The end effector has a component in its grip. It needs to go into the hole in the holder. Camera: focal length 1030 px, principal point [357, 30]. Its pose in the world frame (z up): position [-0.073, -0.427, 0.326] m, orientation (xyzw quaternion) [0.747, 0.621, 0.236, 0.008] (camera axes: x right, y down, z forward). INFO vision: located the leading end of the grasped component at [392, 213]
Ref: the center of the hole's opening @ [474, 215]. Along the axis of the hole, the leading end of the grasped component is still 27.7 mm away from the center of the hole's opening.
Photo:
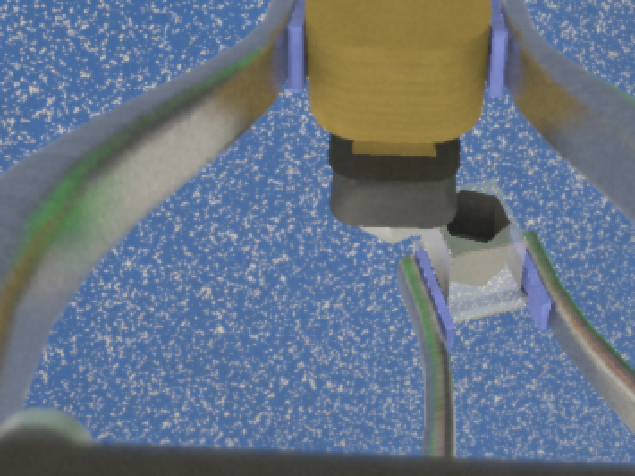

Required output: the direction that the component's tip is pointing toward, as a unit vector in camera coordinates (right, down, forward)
[0.00, 0.78, 0.62]
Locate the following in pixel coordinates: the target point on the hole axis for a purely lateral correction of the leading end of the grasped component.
[483, 126]
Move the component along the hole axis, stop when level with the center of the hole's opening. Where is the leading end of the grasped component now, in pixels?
[390, 303]
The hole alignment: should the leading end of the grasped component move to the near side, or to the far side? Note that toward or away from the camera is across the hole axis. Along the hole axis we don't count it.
far side
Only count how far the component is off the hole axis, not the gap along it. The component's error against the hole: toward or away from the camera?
Toward
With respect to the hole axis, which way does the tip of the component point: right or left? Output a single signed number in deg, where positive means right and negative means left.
0
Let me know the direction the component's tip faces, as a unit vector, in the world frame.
[0.95, 0.00, -0.31]
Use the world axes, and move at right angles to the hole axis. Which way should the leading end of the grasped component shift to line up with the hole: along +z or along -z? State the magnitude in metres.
-z, 0.0144 m
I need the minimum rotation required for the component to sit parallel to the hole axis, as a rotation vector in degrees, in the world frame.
[0, 0, 0]
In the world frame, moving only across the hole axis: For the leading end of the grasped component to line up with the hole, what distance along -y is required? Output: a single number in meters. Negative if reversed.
-0.0267
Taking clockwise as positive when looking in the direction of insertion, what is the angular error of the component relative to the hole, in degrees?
18°
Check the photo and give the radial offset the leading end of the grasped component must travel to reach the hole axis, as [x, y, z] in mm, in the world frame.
[-4.7, 26.7, -14.4]
